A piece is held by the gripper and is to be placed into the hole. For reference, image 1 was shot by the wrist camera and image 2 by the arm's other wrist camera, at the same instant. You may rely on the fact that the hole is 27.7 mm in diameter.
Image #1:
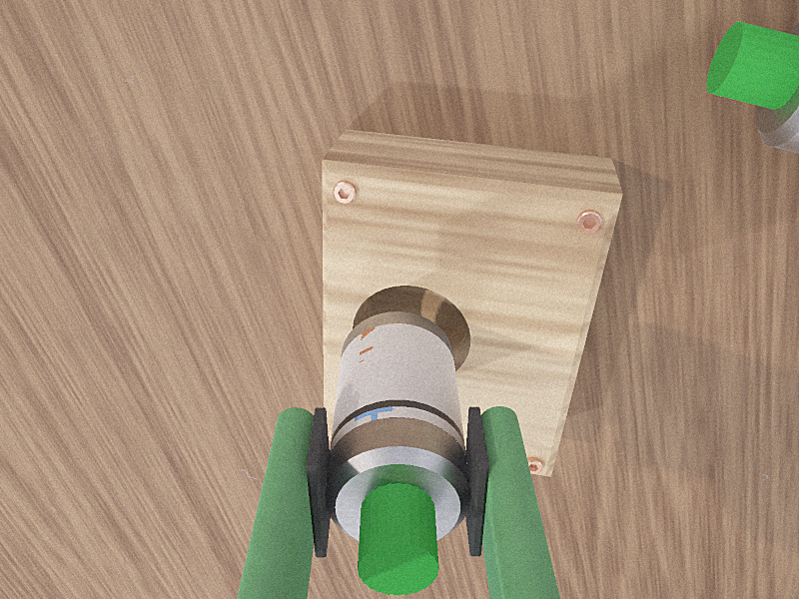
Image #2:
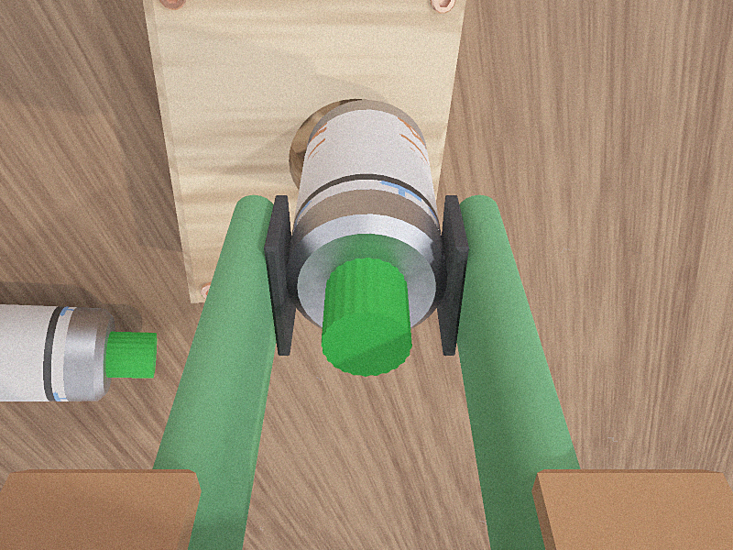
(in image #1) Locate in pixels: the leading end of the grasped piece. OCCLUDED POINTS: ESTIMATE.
(397, 353)
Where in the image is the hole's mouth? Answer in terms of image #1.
(410, 337)
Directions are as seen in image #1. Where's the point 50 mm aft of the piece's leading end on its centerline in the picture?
(398, 531)
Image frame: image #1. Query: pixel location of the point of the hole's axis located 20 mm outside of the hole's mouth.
(395, 391)
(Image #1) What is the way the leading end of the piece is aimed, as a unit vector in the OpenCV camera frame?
[-0.01, -0.52, 0.85]
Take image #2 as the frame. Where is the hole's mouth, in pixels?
(351, 159)
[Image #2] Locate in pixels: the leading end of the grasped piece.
(366, 153)
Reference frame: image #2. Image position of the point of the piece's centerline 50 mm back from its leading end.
(366, 310)
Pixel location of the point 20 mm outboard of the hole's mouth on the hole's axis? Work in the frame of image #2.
(368, 207)
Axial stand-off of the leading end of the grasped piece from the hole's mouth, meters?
0.003 m
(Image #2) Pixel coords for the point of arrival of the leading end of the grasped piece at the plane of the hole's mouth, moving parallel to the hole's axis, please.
(364, 146)
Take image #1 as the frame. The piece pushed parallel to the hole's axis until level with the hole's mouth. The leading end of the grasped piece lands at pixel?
(399, 345)
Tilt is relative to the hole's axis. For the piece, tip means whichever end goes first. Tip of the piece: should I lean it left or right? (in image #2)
Left.
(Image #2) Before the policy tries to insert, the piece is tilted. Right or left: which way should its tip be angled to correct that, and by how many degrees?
Left, 9.6 degrees
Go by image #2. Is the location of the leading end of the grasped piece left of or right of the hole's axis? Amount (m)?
Right, 0.003 m
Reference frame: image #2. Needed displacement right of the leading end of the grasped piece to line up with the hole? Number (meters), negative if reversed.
-0.003
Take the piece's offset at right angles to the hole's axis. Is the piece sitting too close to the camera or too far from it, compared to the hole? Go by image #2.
Too close
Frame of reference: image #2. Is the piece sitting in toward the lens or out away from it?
in
